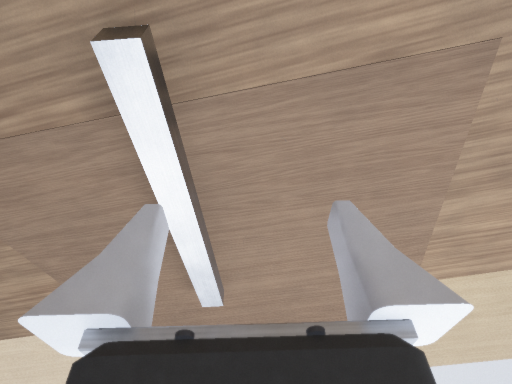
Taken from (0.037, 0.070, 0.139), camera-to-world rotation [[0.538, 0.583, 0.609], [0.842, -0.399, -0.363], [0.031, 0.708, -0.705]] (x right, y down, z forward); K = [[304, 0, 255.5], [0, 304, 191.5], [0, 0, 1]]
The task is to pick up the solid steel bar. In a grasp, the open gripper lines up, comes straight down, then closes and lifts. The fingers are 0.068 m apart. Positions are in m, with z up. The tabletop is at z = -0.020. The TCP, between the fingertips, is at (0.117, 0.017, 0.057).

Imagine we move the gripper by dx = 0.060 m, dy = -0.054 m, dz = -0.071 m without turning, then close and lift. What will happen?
A finger hits the solid steel bar on the way in.

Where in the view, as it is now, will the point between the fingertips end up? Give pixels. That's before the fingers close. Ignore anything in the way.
(231, 212)

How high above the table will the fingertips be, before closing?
0.006 m

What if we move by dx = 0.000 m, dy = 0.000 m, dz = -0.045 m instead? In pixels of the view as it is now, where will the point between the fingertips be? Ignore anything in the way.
(247, 148)

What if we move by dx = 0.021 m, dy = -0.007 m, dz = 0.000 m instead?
(261, 244)
